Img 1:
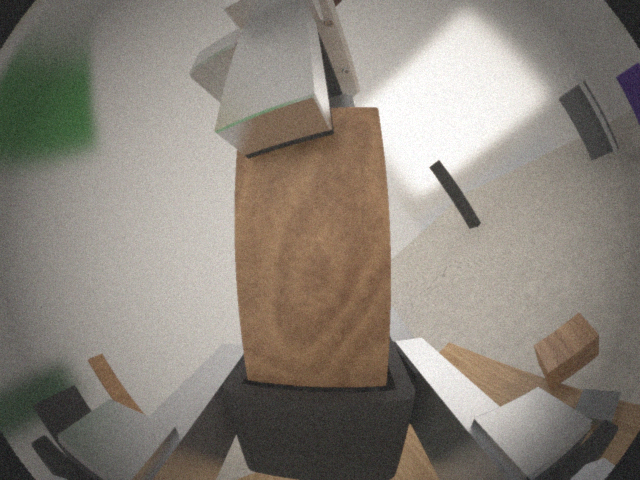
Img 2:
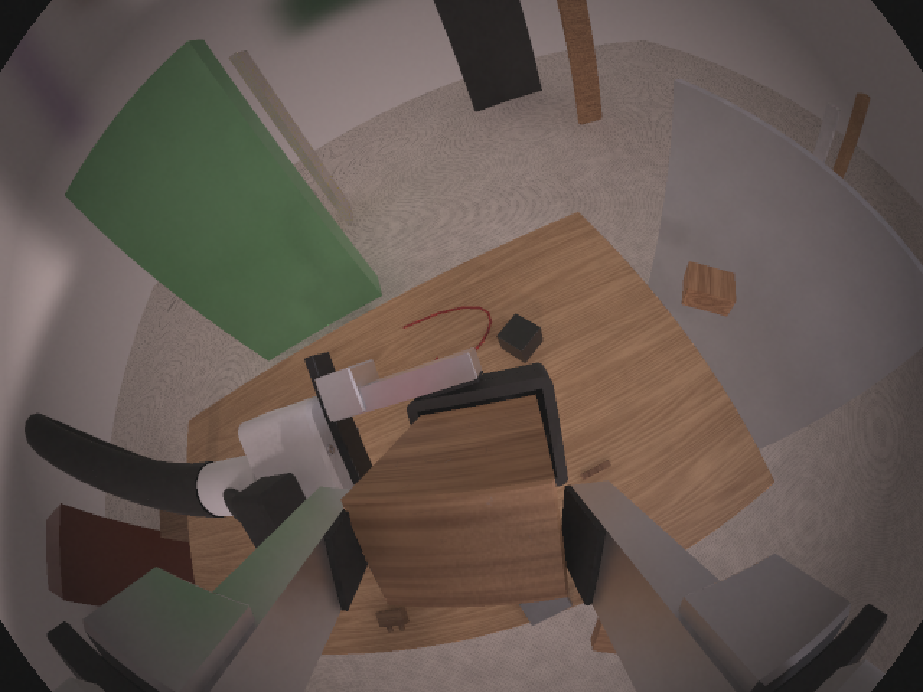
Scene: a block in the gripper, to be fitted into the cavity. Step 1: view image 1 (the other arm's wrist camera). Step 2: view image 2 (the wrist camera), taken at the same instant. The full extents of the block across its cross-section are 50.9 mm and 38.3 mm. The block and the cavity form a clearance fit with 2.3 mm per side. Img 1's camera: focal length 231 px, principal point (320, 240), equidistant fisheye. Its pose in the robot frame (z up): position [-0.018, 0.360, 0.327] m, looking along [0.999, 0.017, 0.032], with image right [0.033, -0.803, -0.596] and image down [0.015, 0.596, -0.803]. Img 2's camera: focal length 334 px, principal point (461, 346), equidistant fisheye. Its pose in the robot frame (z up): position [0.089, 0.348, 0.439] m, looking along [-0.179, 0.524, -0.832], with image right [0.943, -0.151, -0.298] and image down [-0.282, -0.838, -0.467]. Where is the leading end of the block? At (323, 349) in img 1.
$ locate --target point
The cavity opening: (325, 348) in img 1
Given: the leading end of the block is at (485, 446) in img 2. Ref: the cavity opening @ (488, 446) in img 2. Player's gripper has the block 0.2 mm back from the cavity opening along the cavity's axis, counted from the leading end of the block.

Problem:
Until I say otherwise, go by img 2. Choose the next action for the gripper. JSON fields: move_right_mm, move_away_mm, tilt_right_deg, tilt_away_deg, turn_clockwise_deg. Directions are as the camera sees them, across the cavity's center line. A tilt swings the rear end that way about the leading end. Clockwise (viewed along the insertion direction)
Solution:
{"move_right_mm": 1.1, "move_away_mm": 0.1, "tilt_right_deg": 0, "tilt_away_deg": 0, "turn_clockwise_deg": 0}
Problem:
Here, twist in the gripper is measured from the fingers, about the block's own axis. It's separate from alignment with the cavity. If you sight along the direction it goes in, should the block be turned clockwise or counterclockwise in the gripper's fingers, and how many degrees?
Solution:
Clockwise, 11.7 degrees
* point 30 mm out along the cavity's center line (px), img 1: (322, 270)
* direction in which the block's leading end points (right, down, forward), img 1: [0.03, 1.00, -0.02]
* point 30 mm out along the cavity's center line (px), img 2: (481, 478)
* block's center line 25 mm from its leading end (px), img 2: (479, 471)
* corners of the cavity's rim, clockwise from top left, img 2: (417, 411), (542, 388), (557, 477), (440, 494)
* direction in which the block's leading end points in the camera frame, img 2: [0.16, -0.10, 0.98]
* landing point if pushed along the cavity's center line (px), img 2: (485, 446)
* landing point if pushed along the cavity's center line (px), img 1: (323, 349)
